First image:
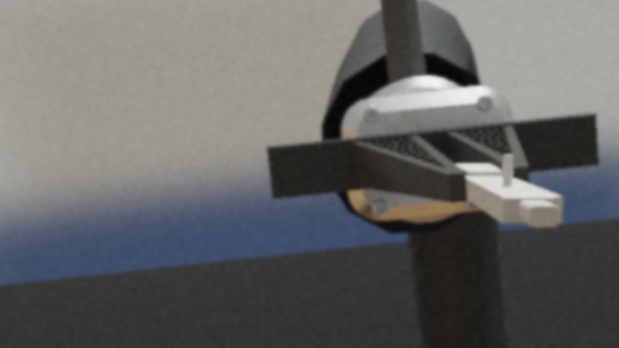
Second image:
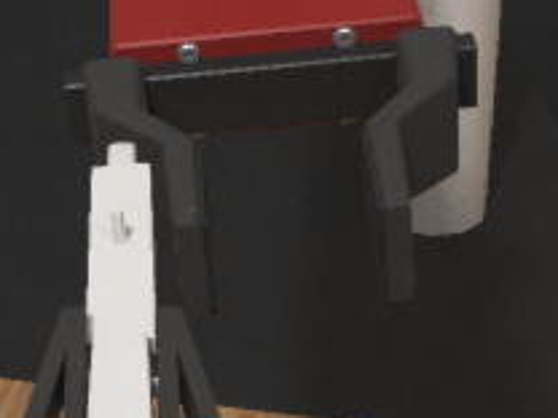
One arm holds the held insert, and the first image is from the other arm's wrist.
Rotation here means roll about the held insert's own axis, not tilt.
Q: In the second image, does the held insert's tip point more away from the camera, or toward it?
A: away
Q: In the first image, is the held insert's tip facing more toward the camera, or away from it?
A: toward
